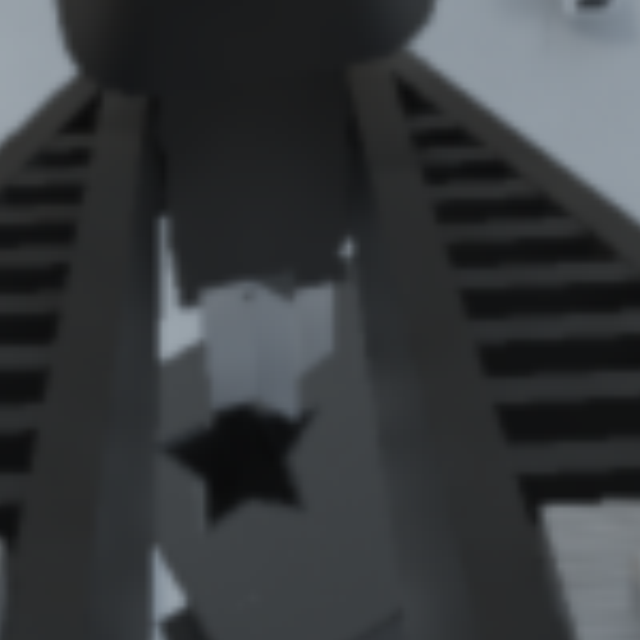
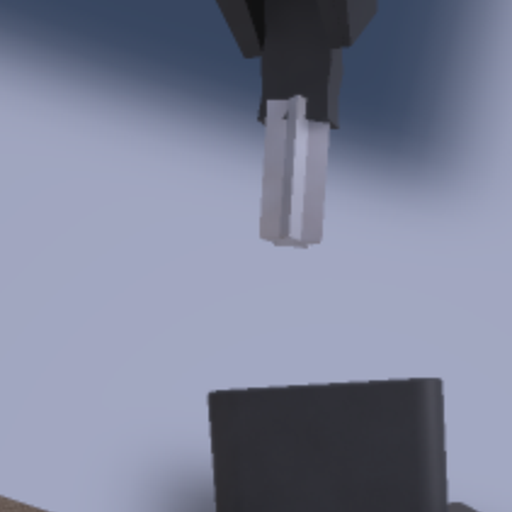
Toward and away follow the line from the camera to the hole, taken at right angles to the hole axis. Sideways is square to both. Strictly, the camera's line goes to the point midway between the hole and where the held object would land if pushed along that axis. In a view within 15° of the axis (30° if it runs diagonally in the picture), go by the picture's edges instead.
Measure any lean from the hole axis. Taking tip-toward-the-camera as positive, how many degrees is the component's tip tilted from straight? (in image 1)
2.3 degrees
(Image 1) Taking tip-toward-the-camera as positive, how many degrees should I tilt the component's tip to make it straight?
-2.3 degrees
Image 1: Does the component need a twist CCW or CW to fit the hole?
It needs an 18.8° twist CCW.
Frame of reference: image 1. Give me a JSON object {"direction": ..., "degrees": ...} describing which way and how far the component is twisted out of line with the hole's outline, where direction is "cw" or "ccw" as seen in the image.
{"direction": "cw", "degrees": 18.8}
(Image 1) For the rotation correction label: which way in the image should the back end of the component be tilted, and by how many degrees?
Left, 7.3°
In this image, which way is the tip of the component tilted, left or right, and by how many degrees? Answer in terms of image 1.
Left, 7.3 degrees
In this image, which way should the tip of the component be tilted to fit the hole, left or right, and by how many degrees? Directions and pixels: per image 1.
Right, 7.3 degrees
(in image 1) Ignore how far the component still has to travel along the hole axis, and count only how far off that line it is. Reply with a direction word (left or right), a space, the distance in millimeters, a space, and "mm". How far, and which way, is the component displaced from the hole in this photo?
right 4.8 mm
